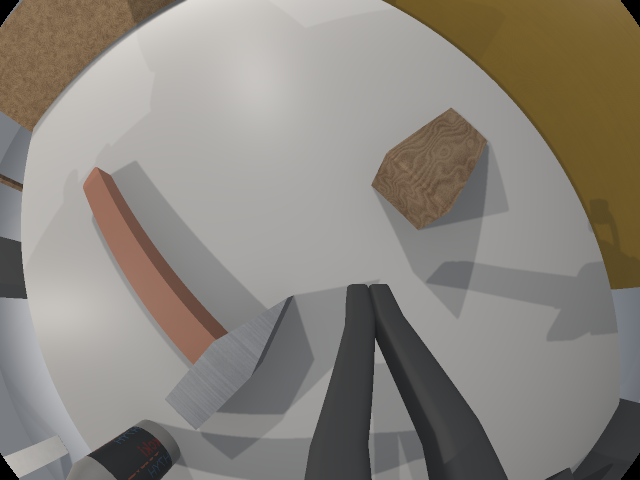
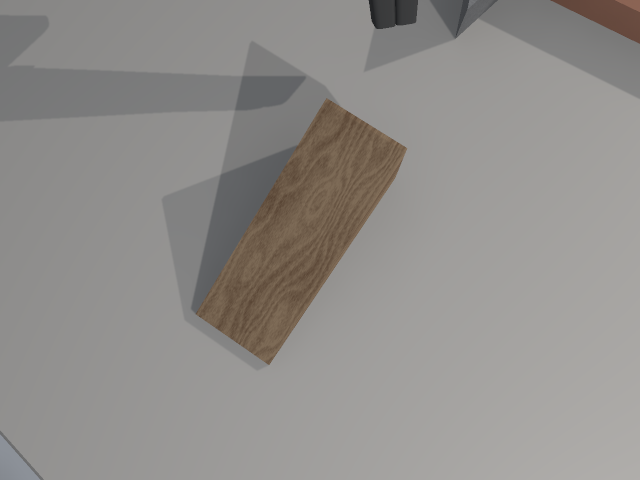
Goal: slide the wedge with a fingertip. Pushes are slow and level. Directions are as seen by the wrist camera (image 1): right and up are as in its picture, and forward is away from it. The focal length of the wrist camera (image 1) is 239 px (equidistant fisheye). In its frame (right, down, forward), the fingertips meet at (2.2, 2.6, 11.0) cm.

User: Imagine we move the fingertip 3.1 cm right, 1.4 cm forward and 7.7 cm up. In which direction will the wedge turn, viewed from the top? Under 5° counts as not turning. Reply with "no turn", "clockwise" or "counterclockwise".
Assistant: clockwise

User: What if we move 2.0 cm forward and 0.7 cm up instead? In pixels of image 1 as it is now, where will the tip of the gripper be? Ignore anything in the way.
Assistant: (360, 274)
